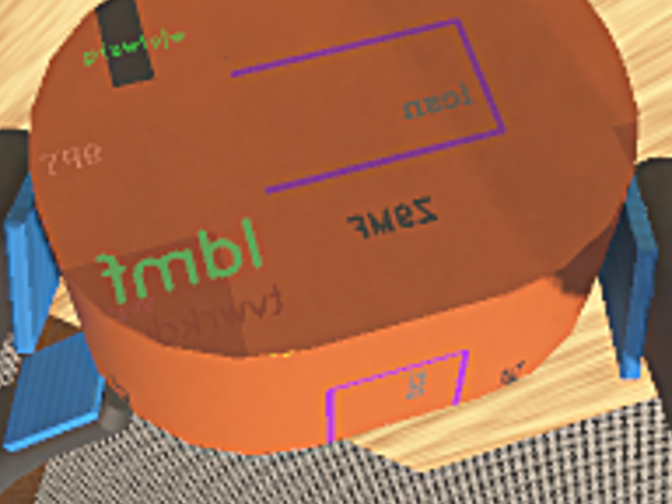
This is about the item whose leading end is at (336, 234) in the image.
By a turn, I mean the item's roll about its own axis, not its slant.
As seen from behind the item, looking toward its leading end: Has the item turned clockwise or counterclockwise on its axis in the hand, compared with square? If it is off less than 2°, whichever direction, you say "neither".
counterclockwise

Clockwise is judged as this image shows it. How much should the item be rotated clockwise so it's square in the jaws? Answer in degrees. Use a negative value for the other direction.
19

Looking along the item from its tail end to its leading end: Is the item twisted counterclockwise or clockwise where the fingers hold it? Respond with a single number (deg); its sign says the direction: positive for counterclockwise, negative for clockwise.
19
